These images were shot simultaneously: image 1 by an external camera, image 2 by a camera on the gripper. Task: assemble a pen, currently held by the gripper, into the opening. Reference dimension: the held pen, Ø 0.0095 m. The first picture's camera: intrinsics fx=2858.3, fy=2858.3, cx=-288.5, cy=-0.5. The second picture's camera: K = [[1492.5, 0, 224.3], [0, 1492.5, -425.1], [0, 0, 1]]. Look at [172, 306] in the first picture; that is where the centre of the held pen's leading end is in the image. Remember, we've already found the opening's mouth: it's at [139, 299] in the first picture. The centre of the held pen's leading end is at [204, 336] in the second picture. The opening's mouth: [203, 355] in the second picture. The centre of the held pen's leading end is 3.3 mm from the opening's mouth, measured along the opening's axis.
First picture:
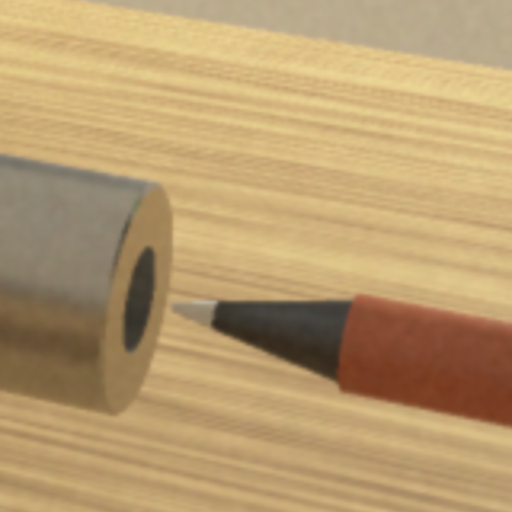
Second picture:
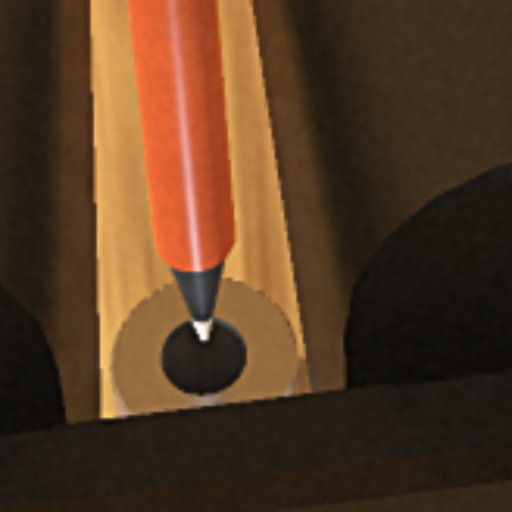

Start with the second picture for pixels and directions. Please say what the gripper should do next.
It's lined up and straight, so guide it straight in.
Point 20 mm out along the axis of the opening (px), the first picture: [345, 341]
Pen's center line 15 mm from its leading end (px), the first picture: [326, 337]
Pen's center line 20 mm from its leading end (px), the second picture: [193, 219]
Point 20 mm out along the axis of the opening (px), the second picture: [193, 240]
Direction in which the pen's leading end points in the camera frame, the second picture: [0.06, 0.90, 0.44]
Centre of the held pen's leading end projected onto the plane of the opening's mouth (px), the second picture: [206, 355]
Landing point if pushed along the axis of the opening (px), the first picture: [138, 300]
